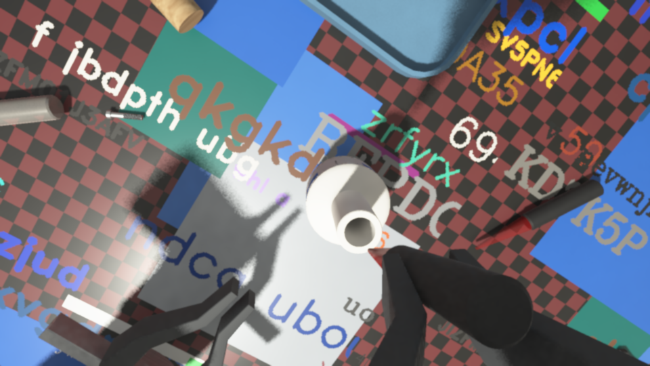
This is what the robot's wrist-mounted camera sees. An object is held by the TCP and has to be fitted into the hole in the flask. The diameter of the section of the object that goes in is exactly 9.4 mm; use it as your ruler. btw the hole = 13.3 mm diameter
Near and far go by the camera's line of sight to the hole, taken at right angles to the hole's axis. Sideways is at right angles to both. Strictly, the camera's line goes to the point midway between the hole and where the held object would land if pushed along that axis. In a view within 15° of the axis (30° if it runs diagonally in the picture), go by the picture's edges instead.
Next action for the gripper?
Swing the object's tail end 10° left and 13° farther from the camera, pivoting on its tip. Move the object 1.4 mm closer to the camera. Then guide it straight in.

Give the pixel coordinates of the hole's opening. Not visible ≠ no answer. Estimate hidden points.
x=359, y=232

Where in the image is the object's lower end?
x=369, y=250

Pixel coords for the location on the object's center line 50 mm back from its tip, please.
x=421, y=274

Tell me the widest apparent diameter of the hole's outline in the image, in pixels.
32 px

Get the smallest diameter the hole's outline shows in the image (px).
30 px

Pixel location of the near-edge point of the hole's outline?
x=353, y=218

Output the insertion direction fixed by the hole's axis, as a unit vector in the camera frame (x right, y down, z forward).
[-0.06, -0.23, 0.97]

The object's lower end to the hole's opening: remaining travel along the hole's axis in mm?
16.8 mm

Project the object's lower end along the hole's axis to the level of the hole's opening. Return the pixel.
x=362, y=234
